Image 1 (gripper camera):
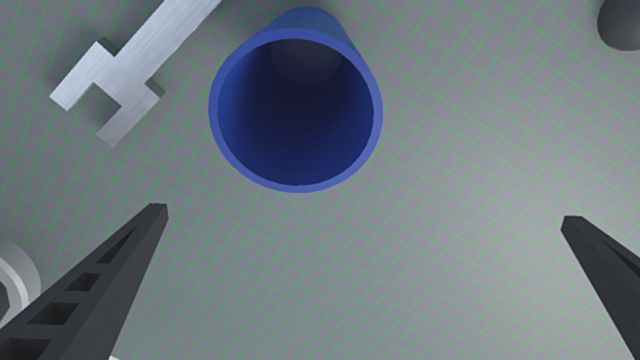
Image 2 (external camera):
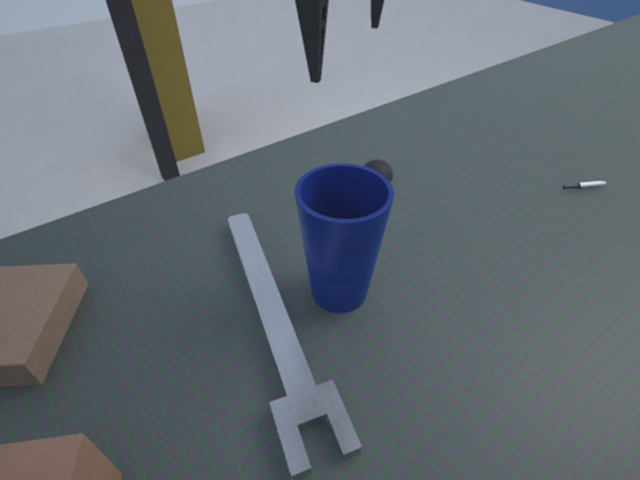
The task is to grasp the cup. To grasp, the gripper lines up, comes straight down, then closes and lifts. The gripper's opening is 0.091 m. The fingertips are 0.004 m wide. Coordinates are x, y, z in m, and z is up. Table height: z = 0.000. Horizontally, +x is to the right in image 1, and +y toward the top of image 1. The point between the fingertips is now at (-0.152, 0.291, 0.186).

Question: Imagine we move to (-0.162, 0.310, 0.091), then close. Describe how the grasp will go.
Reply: A finger catches its edge, and pushes it aside.

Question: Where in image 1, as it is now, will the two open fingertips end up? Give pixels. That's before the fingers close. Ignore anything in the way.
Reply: (205, 34) and (445, 41)

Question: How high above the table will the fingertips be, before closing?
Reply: 0.091 m
